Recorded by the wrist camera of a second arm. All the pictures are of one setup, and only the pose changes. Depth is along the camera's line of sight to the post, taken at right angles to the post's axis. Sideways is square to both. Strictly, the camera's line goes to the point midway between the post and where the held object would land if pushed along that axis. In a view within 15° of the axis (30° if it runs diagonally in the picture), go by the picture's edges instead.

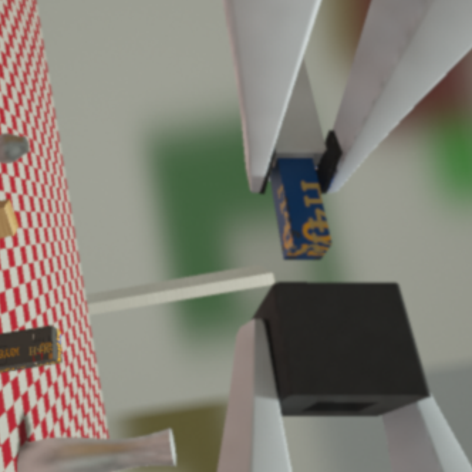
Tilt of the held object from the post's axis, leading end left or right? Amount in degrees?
0.1 deg right
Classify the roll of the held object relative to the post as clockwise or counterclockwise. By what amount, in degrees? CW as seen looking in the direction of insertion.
0.0 deg
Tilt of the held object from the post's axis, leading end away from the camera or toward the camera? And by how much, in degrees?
0.0 deg
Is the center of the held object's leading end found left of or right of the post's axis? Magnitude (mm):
0.3 mm right
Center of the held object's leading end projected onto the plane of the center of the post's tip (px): [308, 254]

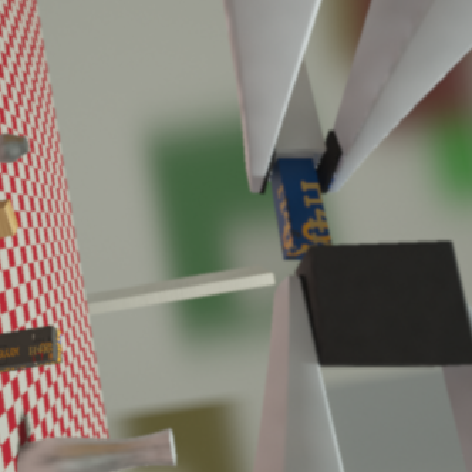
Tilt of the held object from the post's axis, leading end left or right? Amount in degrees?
4.5 deg right
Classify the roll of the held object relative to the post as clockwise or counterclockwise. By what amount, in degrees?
9.6 deg counterclockwise
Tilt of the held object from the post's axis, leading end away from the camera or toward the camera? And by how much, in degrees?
10.4 deg toward
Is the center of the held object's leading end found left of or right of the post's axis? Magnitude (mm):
11.2 mm right
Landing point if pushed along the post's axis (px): [357, 233]

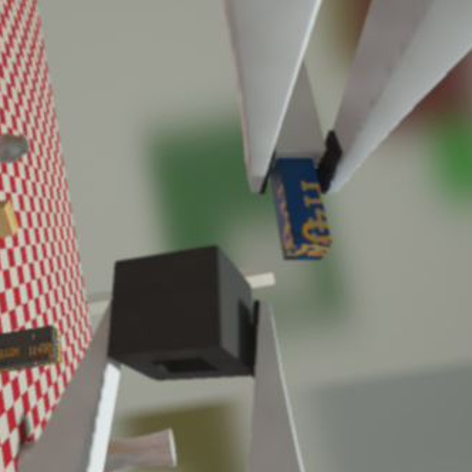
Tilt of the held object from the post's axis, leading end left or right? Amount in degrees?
2.7 deg right
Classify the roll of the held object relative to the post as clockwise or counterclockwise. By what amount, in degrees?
26.6 deg counterclockwise
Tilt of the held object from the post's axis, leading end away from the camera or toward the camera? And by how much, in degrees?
0.7 deg away
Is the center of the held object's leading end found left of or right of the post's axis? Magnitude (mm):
28.5 mm left
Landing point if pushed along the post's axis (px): [184, 263]

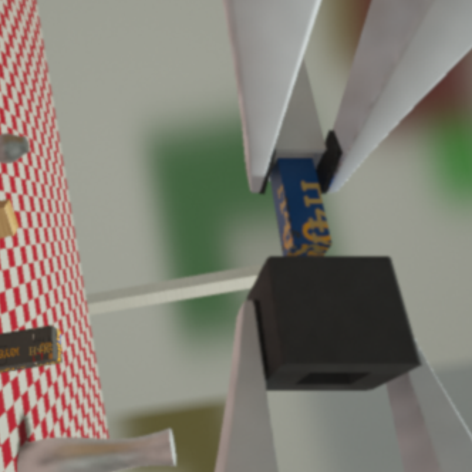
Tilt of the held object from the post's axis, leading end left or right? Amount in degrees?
0.0 deg
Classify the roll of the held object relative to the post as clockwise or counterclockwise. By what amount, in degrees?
0.0 deg
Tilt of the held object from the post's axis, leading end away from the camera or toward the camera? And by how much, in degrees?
0.0 deg
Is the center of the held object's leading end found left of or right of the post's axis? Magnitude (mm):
0.0 mm
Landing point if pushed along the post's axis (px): [307, 252]

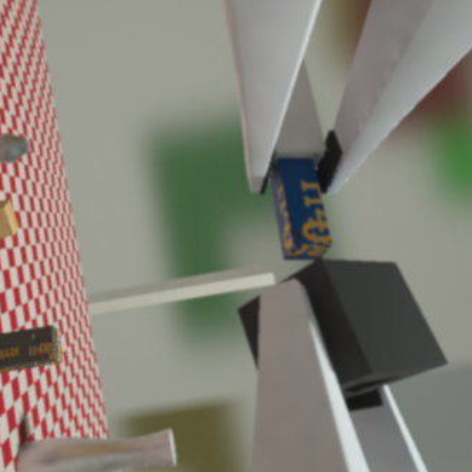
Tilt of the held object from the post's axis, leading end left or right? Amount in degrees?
11.4 deg left
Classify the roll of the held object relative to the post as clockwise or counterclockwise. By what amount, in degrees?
29.6 deg clockwise
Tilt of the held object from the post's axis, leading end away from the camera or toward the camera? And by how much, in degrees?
4.4 deg toward
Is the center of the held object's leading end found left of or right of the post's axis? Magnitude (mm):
0.3 mm right
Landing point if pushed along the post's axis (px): [307, 247]

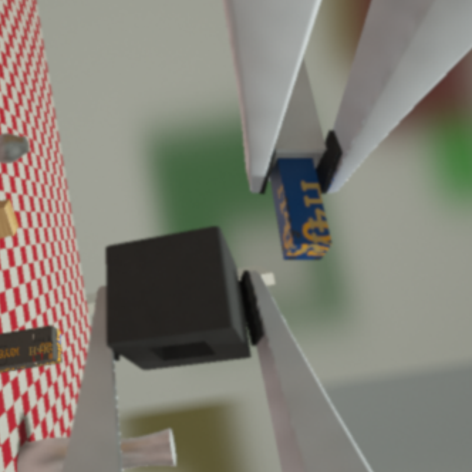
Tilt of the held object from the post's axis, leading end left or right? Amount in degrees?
2.5 deg left
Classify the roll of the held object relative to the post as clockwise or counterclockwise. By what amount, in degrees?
17.9 deg counterclockwise
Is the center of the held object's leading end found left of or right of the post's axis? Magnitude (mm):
29.9 mm left
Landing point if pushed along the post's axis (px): [174, 254]

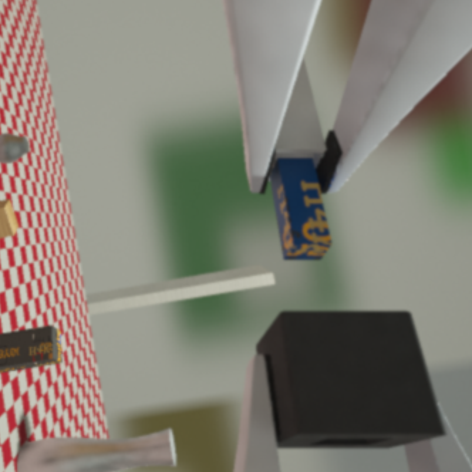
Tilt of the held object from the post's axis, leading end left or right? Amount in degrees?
0.1 deg right
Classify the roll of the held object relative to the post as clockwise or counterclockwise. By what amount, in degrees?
0.0 deg
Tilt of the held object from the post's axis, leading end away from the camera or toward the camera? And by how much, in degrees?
0.0 deg
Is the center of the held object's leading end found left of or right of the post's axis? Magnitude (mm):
0.8 mm right
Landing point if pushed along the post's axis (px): [310, 252]

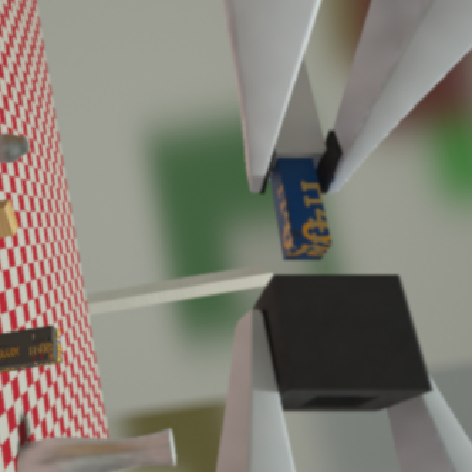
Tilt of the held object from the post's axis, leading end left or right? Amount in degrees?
0.2 deg right
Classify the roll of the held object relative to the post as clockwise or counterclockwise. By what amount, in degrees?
0.0 deg
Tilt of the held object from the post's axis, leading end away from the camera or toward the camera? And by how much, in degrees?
0.3 deg toward
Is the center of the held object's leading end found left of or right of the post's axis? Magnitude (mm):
0.5 mm right
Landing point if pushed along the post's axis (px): [308, 249]
